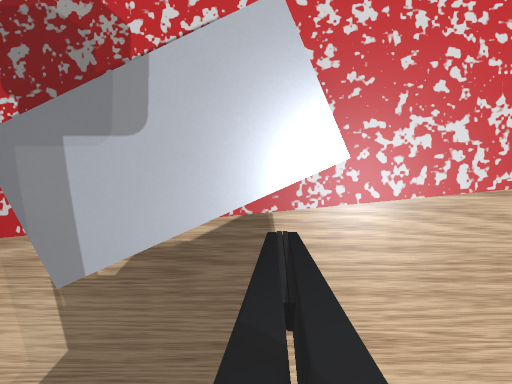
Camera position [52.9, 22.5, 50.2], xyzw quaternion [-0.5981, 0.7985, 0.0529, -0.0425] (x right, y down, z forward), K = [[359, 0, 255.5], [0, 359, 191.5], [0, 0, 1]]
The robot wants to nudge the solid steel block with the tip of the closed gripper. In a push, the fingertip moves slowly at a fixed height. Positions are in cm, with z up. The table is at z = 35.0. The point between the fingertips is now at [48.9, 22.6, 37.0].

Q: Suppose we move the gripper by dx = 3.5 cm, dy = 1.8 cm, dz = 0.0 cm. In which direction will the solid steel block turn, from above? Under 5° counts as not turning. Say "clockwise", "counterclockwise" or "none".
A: none

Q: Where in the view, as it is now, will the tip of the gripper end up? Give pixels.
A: [208, 169]

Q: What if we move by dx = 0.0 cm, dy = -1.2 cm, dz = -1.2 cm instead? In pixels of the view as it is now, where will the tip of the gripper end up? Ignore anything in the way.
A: [307, 229]

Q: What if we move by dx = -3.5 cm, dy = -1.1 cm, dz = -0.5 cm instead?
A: [330, 313]

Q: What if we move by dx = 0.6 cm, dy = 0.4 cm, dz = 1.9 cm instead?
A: [269, 247]
